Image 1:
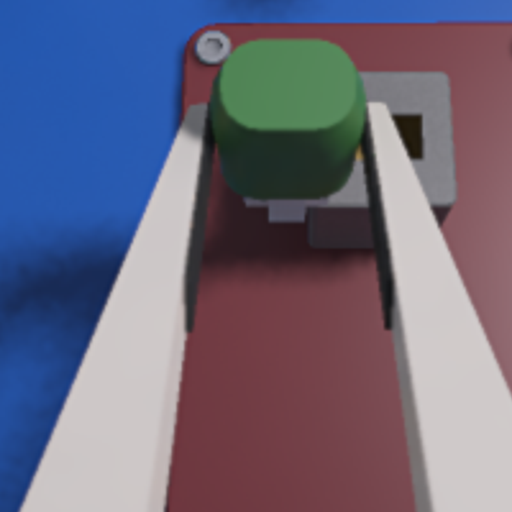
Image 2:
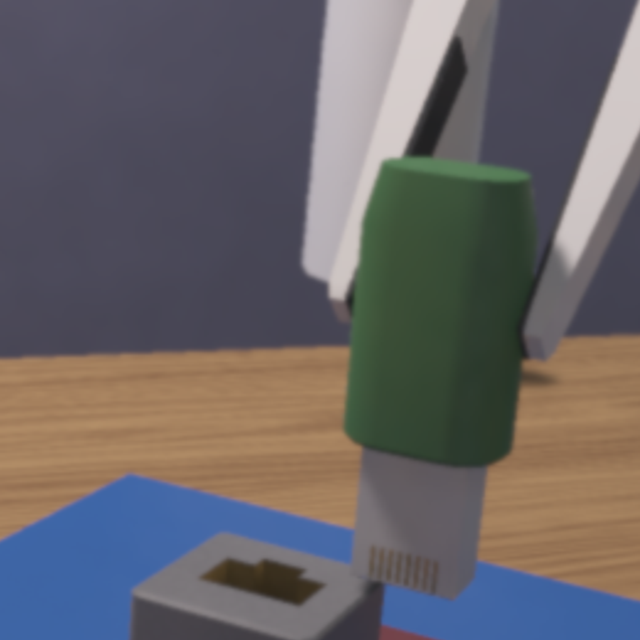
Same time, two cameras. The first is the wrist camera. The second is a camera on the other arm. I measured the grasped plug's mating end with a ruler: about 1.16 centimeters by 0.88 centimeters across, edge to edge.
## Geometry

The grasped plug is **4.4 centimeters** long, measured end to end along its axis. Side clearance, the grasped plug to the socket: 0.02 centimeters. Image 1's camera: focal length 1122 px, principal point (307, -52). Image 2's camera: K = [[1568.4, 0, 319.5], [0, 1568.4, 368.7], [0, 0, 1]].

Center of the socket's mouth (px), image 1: (382, 136)
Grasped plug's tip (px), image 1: (286, 183)
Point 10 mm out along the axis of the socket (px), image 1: (387, 116)
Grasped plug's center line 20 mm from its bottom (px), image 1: (287, 144)
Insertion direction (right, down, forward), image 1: [-0.01, 0.43, 0.90]
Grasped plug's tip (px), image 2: (412, 578)
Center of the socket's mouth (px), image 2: (262, 581)
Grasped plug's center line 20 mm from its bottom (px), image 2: (431, 397)
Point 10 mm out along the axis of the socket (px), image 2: (270, 492)
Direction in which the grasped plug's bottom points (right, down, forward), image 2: [-0.08, 0.96, 0.27]
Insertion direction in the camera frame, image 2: [-0.09, 0.96, 0.27]
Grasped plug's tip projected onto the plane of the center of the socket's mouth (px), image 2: (411, 591)
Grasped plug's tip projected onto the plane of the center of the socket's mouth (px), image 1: (286, 185)
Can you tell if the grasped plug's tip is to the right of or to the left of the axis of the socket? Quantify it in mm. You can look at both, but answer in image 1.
Left, 13 mm
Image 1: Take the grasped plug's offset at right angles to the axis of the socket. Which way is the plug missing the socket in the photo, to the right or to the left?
It's missing it to the left.
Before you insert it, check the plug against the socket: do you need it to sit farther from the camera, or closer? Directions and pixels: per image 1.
Farther
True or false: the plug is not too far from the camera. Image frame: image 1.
True
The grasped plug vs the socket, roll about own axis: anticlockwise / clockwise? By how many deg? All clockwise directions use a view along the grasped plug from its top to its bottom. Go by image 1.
0 degrees
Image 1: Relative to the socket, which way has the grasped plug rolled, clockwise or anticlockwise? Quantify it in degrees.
0 degrees
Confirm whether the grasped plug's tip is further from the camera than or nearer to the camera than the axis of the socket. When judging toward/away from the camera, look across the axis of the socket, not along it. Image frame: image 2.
Further
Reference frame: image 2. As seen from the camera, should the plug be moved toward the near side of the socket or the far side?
near
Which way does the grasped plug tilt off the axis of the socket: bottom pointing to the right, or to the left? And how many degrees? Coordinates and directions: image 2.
0 degrees
